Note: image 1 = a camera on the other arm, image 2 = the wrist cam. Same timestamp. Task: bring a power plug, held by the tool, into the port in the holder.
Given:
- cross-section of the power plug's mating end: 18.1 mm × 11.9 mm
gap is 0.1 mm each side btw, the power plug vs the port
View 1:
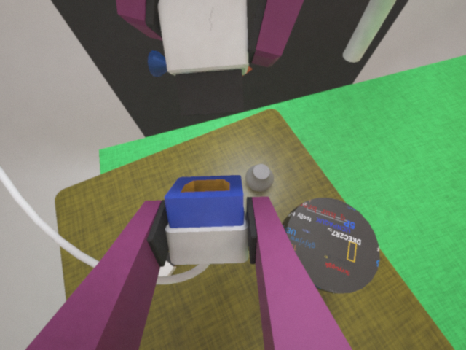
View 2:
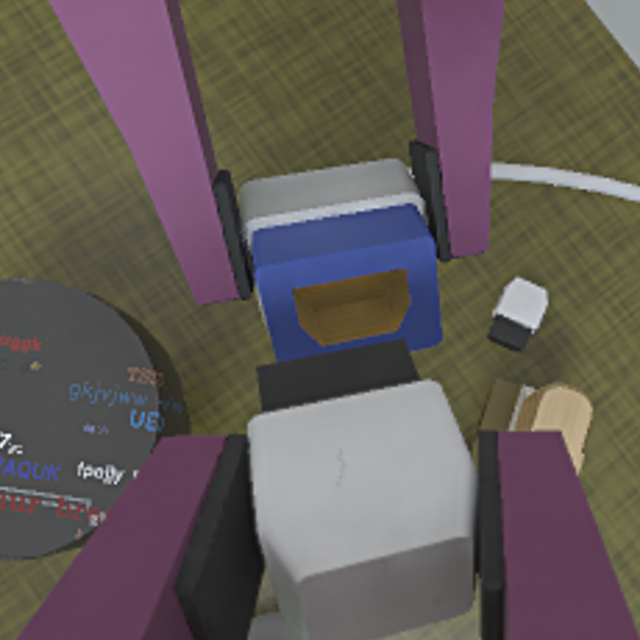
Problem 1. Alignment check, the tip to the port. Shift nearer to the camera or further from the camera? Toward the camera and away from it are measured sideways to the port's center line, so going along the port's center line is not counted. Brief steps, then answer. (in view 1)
View 1: tip at (214, 113), port at (206, 185)
View 2: tip at (336, 387), port at (355, 309)
Let g be the gap along the axis, d the offset away from view 1's camera, and s the offset to the right in view 1
s ≈ 4.7 mm
In view 1 it looks 22.3 mm out along the axis: 0.93 g + 0.38 d - 0.01 s = 22.3
In view 2 it looks 9.0 mm out along the axis: 0.57 g + 0.82 d + 0.02 s = 9.0
Solving: g = 27.4 mm, d = -8.2 mm
Final answer: Further
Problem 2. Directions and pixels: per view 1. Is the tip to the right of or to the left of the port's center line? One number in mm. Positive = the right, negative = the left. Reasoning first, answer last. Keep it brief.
Tip at (214, 113), port at (206, 185)
Gap along the axis ≈ 27.5 mm
Pushed straight in, it lands at (219, 192)
Its miss has a component of 12.3 px to the right
Scale that way ≈ 2.64 px/mm
Offset = 12.3 / 2.64 = 4.7 mm
Final answer: 4.7
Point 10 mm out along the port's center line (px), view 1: (204, 161)
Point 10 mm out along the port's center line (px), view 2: (365, 345)
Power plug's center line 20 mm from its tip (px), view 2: (367, 505)
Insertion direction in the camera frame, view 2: [-0.27, -0.58, 0.77]
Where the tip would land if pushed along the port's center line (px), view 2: (312, 276)
